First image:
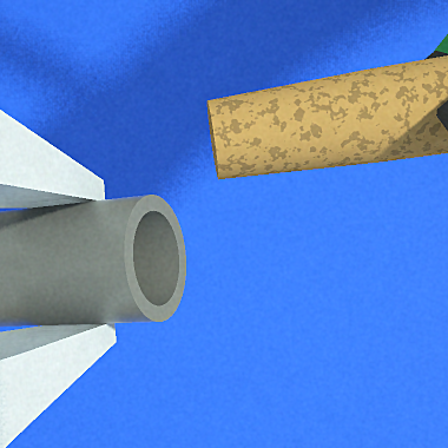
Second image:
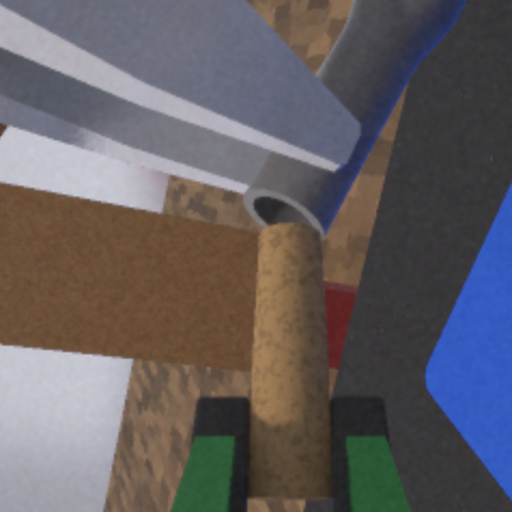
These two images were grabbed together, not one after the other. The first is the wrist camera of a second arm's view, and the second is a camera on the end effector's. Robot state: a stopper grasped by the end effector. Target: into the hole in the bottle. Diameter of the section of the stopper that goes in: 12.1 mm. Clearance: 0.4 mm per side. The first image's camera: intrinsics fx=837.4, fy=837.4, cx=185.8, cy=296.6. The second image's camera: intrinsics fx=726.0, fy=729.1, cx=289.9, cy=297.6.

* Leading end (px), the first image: (212, 140)
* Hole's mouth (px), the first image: (157, 258)
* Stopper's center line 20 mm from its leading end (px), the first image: (363, 117)
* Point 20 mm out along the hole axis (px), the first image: (296, 248)
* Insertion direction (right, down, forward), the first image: [-0.89, 0.04, 0.45]
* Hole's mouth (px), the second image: (283, 218)
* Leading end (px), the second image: (290, 235)
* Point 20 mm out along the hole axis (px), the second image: (233, 305)
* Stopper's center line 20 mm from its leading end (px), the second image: (290, 351)
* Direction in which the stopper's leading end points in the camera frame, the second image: [0.00, -0.95, 0.31]
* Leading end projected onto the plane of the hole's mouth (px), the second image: (313, 193)
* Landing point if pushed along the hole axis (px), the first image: (152, 148)

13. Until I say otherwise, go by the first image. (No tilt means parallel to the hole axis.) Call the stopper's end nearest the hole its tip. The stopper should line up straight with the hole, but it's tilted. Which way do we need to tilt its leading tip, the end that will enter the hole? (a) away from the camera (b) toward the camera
a

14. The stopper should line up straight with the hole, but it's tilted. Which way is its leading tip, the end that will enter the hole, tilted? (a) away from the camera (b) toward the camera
b

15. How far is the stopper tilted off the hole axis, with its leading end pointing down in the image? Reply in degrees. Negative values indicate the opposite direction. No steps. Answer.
2

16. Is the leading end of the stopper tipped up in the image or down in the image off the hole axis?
Down

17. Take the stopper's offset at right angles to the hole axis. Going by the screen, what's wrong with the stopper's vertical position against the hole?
It's high

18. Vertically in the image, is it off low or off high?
High

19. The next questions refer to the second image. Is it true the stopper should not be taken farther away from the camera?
No

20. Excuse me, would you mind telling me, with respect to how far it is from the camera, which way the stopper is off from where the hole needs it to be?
Too near the camera

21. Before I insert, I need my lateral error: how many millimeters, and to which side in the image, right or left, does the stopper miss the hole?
3 mm, right
